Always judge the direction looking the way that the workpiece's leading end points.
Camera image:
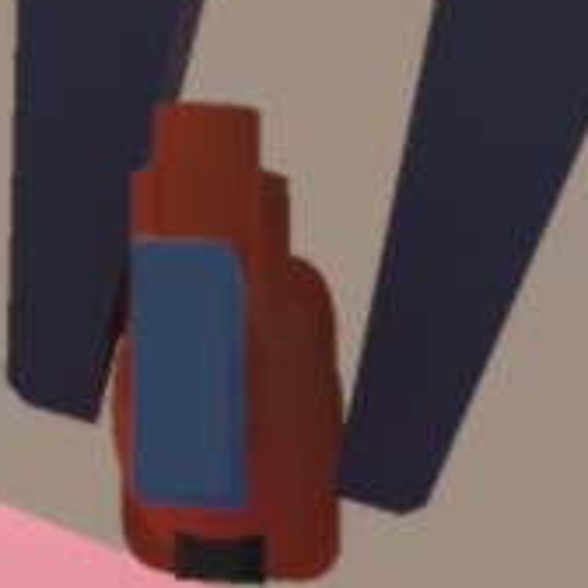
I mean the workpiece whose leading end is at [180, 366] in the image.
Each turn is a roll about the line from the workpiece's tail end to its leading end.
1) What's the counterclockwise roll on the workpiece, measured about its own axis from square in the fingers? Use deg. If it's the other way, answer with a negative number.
-13
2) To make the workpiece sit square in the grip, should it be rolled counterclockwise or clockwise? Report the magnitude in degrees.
13° counterclockwise
